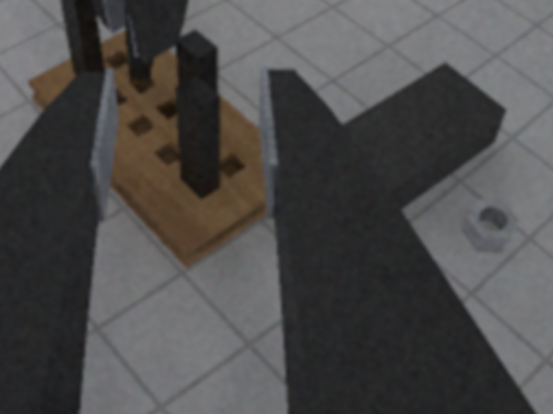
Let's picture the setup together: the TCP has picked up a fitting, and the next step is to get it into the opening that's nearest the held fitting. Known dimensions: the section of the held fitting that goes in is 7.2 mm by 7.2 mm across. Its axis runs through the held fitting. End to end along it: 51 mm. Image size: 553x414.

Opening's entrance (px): (140,125)
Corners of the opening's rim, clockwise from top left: (125,124), (143,114), (156,126), (138,136)
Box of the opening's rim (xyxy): [125, 114, 156, 136]
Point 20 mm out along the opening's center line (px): (136,85)
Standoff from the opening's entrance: 24.8 mm
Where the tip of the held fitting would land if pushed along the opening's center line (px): (144,123)
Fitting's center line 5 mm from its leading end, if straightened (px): (138,61)
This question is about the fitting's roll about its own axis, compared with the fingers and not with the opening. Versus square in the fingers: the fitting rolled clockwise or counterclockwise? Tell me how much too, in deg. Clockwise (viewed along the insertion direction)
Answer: Can't tell exactly from this view: probably between 46° clockwise and 11° clockwise. A closer look or another angle would help.
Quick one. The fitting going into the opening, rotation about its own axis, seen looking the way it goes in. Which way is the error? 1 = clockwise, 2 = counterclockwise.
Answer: 1
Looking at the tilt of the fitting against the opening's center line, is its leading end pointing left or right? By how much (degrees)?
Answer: Hard to tell from this view: probably between 9° left and 20° right. I'd look again from closer, or from another side.
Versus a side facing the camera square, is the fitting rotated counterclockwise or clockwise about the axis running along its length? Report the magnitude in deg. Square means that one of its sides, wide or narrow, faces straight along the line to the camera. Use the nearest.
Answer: Can't tell exactly from this view: somewhere between 0° and 35° counterclockwise. A closer look or another angle would help.
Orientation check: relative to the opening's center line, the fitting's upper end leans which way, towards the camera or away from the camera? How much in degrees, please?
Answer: Unclear from this view: somewhere between 28° towards and 9° away. I'd look again from closer, or from another side.
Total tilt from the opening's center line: 4°
